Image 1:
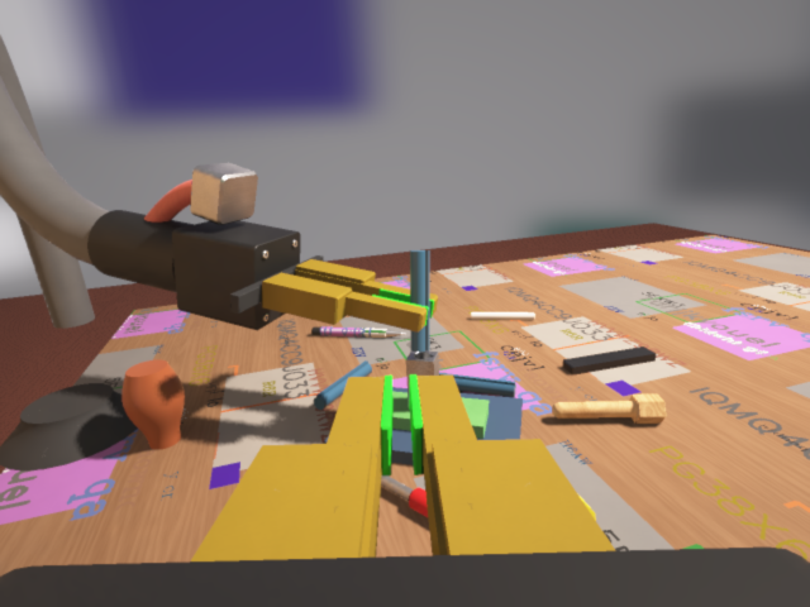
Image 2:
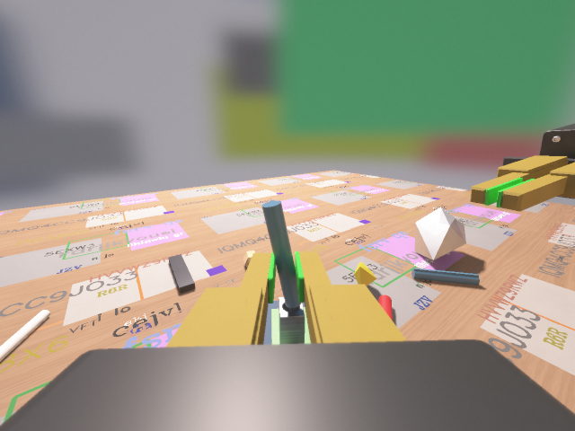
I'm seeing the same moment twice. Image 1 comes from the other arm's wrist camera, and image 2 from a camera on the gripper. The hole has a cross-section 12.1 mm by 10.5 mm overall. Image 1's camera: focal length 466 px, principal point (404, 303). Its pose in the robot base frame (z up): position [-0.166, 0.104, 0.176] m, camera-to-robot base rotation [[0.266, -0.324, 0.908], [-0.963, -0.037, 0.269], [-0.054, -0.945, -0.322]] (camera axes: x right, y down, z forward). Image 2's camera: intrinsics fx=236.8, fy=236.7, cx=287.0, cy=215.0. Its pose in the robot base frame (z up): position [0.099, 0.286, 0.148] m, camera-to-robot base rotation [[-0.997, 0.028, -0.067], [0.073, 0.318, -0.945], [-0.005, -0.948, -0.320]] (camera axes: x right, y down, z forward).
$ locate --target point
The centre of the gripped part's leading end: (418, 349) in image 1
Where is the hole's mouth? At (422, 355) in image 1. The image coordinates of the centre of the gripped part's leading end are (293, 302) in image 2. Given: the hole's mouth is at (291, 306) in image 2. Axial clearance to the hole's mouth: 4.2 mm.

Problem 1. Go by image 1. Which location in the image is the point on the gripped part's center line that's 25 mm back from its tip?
(418, 309)
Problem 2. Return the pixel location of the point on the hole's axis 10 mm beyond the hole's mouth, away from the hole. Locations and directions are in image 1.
(421, 340)
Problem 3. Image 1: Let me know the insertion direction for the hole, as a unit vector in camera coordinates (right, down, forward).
[0.05, 0.95, 0.32]
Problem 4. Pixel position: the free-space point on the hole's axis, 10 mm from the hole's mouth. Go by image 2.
(291, 291)
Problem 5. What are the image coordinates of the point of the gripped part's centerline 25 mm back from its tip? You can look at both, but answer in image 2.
(285, 265)
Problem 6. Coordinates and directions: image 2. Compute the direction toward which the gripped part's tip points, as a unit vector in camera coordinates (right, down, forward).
[0.19, 0.92, 0.33]
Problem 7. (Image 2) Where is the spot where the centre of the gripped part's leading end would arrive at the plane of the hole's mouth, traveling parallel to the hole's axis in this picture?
(293, 308)
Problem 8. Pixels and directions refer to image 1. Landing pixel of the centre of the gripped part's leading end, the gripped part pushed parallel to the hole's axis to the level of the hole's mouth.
(419, 356)
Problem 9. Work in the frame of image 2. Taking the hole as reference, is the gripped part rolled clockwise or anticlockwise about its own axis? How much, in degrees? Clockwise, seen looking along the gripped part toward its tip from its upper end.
3.2° clockwise
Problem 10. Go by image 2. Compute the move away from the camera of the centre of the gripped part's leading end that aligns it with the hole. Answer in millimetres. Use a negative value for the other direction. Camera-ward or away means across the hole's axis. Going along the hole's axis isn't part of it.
1.6
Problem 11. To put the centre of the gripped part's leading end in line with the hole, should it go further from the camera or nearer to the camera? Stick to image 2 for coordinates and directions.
Further
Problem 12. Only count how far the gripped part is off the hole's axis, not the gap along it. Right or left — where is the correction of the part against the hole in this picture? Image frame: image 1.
Right
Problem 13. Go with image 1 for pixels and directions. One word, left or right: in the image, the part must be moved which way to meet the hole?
right
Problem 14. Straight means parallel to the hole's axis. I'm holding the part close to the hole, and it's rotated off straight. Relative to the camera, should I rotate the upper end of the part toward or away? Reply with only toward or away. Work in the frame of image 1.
toward
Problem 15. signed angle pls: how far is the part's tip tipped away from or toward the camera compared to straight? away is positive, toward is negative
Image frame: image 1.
-10.4°
